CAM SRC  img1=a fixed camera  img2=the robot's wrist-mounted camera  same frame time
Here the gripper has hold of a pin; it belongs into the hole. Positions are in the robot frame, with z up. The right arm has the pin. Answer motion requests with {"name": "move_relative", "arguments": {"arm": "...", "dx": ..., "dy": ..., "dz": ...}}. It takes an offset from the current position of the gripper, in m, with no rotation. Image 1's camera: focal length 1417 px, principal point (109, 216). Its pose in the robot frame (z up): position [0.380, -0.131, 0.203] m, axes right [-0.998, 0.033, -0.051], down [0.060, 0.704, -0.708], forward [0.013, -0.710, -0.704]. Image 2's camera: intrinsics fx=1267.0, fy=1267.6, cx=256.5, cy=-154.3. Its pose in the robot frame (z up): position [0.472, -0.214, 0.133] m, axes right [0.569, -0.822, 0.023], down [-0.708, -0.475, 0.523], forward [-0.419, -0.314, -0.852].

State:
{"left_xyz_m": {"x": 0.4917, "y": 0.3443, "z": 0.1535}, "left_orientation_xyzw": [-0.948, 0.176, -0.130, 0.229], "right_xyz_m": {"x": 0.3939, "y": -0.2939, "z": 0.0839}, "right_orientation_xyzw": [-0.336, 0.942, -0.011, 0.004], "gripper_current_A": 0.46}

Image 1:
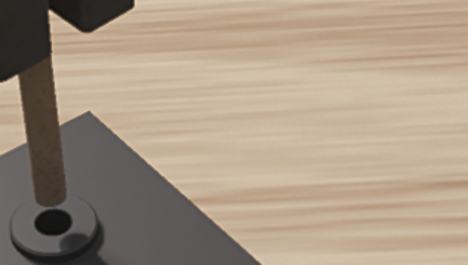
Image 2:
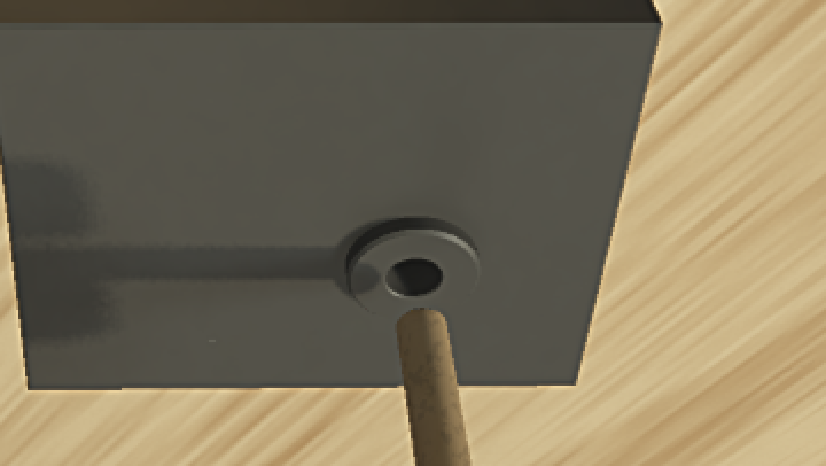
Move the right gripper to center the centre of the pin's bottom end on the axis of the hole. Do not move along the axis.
{"name": "move_relative", "arguments": {"arm": "right", "dx": 0.0000, "dy": -0.0001, "dz": 0.0000}}
